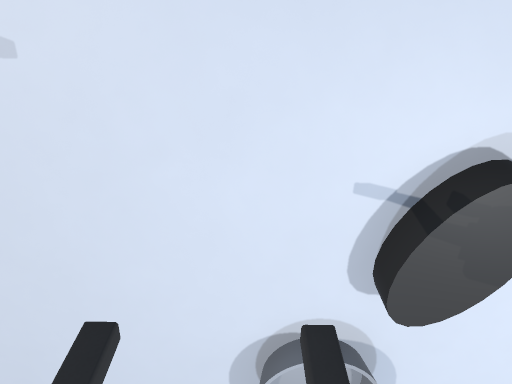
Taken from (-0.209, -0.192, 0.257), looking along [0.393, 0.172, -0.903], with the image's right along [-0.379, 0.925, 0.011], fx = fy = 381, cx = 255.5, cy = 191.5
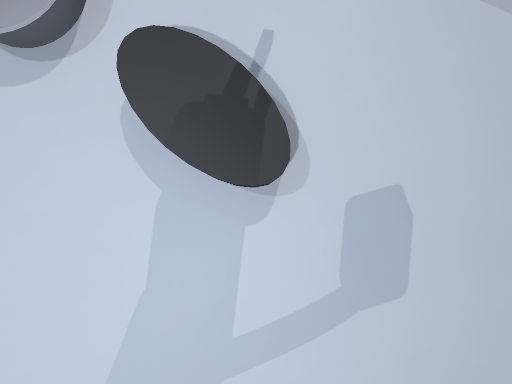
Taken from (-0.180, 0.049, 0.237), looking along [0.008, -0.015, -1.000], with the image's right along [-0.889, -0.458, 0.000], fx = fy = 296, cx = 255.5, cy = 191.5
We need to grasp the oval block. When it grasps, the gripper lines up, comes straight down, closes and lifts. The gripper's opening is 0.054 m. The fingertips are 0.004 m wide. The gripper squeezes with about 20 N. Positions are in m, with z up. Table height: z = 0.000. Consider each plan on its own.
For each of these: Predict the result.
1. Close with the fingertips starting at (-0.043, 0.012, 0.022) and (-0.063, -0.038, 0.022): A finger catches its edge, and pushes it aside.
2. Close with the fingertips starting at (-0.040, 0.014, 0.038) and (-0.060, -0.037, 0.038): The fingers miss it, and close on air.
